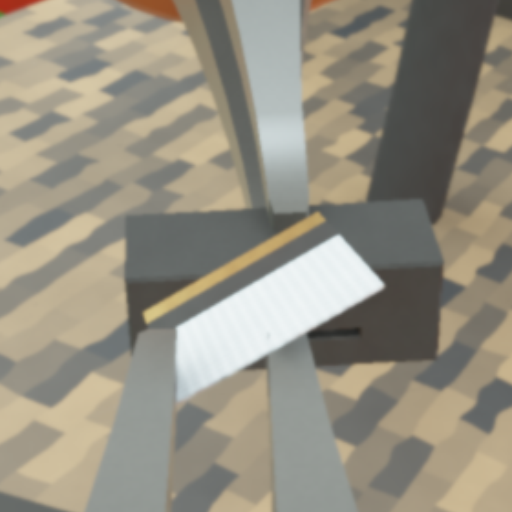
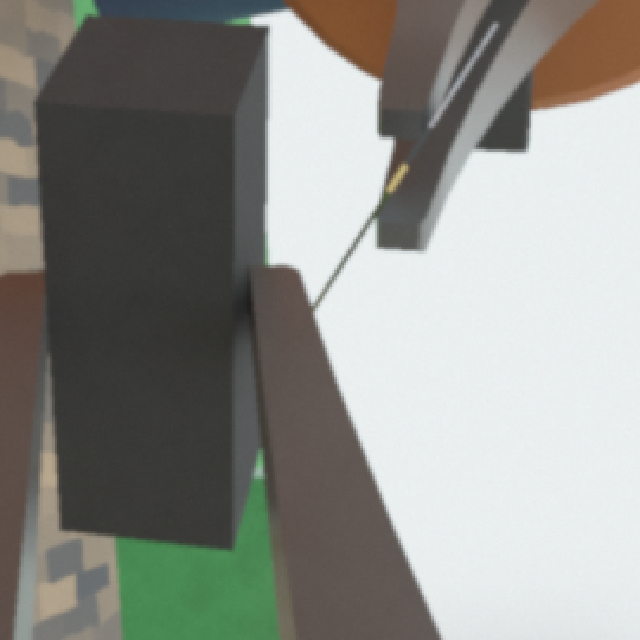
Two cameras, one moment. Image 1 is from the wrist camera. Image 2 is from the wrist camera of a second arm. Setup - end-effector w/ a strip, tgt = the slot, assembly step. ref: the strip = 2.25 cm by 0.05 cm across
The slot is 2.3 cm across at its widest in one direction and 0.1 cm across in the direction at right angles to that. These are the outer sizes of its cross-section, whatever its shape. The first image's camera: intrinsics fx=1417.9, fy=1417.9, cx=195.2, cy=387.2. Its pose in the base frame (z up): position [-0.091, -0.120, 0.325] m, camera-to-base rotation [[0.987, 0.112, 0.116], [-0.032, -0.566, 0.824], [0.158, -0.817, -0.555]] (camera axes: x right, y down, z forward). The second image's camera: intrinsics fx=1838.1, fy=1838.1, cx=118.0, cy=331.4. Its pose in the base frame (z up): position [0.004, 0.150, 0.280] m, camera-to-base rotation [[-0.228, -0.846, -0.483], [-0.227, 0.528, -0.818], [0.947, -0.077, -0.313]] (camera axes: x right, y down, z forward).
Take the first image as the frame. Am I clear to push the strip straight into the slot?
No. Swing the strip's tail end 8° left and 13° away from the camera, pivoting on its leading end. Roll it 25° clockwise, as seen from its tail end. Move the strip 2.7 mm right and 14.0 mm away from the camera. Then slide it straight in.
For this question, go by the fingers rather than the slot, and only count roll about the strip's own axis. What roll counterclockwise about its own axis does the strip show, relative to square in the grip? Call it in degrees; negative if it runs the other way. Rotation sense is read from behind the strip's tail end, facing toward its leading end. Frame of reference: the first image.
29
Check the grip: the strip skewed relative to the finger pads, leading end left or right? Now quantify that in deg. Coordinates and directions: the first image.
left, 9°
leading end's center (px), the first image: x=231, y=263
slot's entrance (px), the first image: x=263, y=338
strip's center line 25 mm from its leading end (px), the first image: x=272, y=334
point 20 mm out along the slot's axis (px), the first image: x=276, y=438
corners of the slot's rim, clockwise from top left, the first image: x=167, y=340, x=359, y=329, x=359, y=336, x=168, y=347
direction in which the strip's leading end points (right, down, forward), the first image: [-0.13, -0.35, 0.93]
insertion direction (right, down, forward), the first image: [-0.03, -0.57, 0.82]
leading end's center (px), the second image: x=331, y=280
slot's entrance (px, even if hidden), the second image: x=155, y=260
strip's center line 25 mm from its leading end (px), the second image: x=429, y=129
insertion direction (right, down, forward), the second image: [-0.22, 0.53, -0.82]
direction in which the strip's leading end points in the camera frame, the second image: [-0.44, 0.58, -0.68]
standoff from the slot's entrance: 5.6 mm
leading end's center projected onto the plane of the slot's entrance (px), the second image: x=322, y=315
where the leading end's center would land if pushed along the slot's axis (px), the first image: x=228, y=239
